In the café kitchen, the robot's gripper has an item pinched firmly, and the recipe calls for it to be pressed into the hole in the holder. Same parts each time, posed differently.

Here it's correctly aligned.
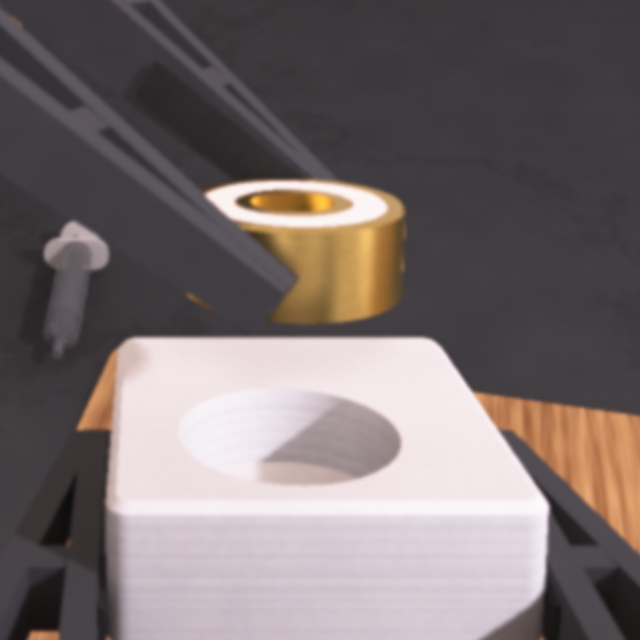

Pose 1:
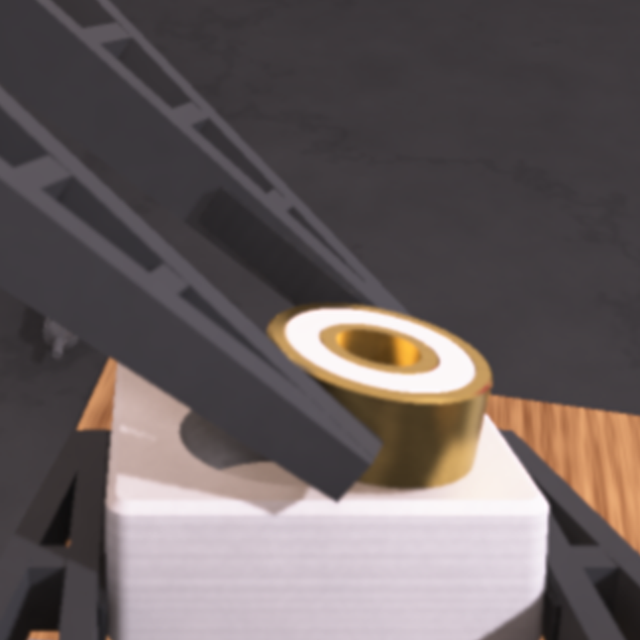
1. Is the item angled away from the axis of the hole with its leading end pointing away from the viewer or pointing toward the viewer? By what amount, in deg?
away, 2°
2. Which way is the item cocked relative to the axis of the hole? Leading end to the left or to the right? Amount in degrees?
left, 8°
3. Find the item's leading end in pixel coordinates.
(363, 428)
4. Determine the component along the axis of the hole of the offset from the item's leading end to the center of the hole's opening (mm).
2 mm

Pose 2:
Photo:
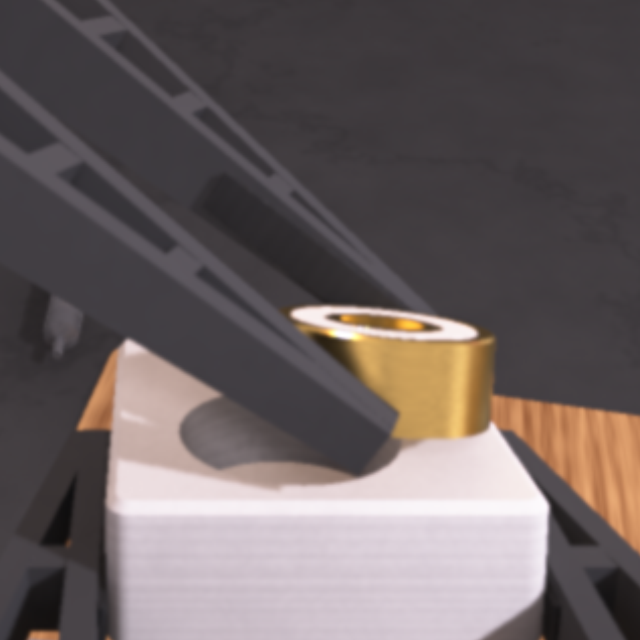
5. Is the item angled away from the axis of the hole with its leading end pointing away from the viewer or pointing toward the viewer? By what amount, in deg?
toward, 11°
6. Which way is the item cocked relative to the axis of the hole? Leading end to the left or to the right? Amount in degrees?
left, 3°
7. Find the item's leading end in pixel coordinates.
(376, 409)
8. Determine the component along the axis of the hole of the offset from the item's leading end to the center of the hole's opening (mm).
4 mm

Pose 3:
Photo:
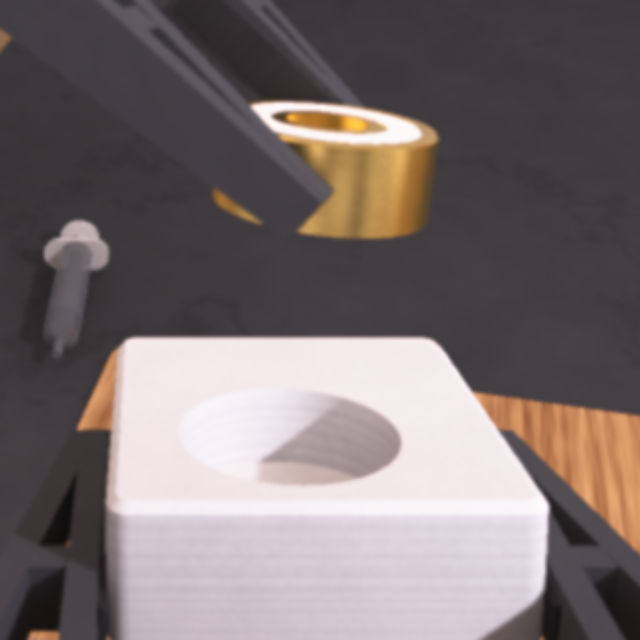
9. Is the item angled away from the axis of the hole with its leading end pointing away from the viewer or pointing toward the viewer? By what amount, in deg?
away, 1°
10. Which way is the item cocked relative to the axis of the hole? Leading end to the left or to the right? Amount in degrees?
left, 5°
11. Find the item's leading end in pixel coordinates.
(319, 204)
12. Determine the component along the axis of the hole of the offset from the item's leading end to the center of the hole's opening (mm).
27 mm
